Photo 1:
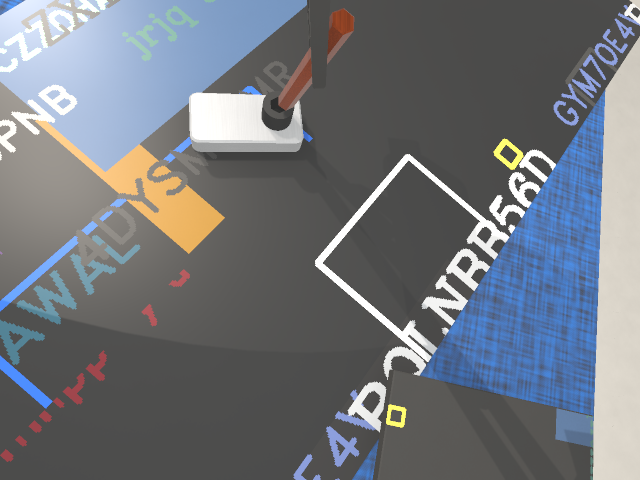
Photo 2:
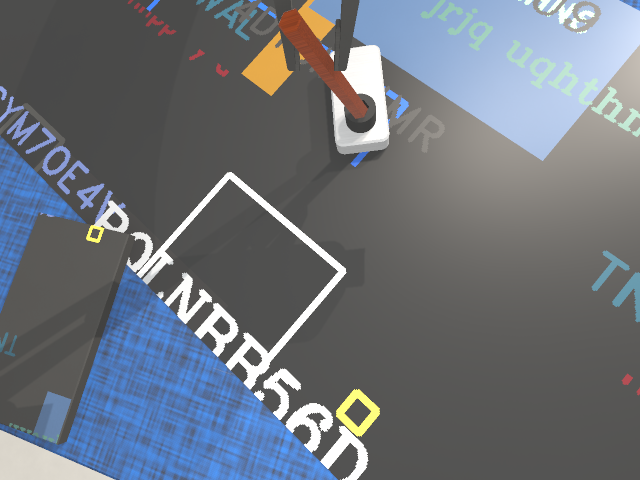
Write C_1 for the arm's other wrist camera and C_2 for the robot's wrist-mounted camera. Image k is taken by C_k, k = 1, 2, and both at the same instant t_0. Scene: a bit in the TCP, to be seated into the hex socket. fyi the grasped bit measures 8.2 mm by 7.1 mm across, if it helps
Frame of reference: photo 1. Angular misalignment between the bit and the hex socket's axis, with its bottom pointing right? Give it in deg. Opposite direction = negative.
-9

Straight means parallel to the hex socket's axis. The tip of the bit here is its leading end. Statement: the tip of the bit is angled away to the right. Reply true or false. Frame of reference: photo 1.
false

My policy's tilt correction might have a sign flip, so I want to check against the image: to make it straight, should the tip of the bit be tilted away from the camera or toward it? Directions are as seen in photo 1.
The tip should be tilted toward the camera.

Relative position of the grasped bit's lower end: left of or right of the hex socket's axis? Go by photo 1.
Right

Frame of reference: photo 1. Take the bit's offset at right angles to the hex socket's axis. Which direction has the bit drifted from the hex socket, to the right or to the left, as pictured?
It has drifted to the right.

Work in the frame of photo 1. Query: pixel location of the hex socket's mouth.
[278, 104]

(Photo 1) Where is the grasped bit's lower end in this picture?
[285, 102]

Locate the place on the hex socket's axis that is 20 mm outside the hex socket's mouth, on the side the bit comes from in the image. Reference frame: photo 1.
[283, 78]

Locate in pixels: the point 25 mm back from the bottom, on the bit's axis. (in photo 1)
[300, 82]

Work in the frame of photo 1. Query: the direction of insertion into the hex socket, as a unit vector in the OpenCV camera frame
[-0.21, 0.25, 0.95]

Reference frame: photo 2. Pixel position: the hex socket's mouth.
[359, 108]

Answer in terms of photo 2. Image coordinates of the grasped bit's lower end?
[359, 111]

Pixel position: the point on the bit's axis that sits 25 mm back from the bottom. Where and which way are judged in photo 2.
[342, 88]

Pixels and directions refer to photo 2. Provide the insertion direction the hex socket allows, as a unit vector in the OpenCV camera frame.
[0.15, 0.20, 0.97]

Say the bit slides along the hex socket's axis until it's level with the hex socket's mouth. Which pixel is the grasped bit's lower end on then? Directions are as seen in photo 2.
[359, 113]

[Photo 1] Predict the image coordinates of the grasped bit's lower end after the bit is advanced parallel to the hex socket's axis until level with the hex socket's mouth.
[285, 105]
